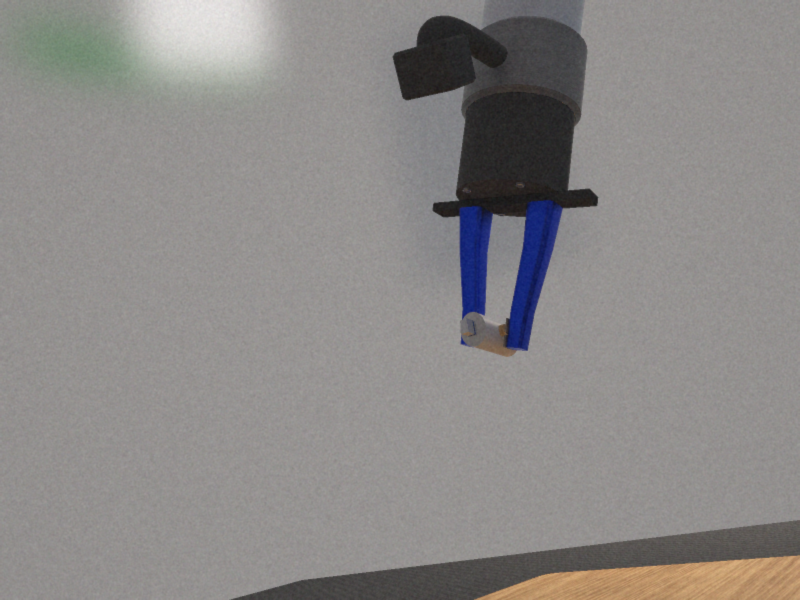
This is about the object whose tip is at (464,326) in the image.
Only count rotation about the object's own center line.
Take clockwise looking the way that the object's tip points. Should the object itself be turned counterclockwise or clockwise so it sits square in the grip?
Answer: counterclockwise
